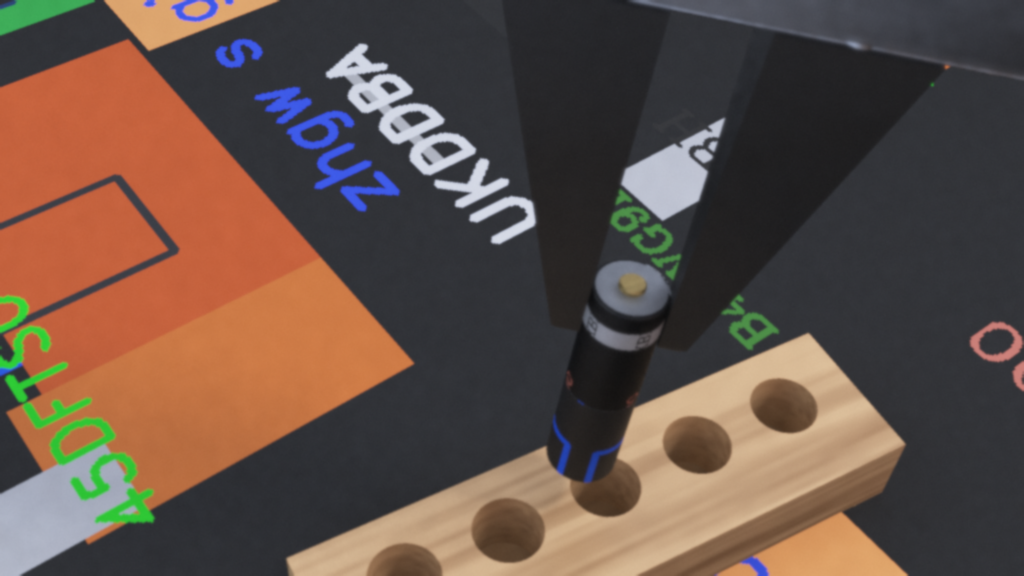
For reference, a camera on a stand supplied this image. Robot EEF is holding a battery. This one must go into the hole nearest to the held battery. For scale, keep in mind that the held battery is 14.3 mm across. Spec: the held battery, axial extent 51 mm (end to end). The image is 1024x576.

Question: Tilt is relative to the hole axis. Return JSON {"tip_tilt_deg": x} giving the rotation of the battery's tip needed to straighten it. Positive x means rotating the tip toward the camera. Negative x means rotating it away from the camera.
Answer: {"tip_tilt_deg": -2}
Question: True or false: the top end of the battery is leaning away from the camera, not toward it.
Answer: True
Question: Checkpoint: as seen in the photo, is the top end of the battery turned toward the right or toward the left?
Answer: right
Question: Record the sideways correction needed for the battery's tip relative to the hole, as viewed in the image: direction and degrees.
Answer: Right, 5°
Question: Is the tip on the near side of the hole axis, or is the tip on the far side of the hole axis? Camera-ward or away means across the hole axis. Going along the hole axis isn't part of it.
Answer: Near side
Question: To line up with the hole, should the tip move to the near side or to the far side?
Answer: Far side
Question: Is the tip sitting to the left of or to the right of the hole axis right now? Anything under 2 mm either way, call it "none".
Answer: Left
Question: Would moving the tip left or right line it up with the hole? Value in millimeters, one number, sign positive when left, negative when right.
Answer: -6.2
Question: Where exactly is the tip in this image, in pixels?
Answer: (580, 453)
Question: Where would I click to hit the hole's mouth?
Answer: (605, 485)
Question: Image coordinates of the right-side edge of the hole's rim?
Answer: (641, 492)
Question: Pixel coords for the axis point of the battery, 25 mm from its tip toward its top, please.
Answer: (604, 377)
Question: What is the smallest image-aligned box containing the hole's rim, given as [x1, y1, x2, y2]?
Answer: [570, 455, 641, 517]
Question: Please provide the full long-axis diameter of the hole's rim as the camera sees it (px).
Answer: 72
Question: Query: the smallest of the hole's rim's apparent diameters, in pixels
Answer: 60
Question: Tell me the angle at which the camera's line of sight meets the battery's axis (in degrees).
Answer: 37
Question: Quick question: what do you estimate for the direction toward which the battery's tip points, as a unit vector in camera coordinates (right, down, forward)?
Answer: [-0.14, 0.67, 0.73]
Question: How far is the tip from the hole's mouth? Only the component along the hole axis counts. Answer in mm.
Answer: 12.5 mm
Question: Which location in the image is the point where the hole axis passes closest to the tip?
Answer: (612, 452)
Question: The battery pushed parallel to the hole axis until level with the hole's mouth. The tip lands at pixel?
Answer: (575, 487)
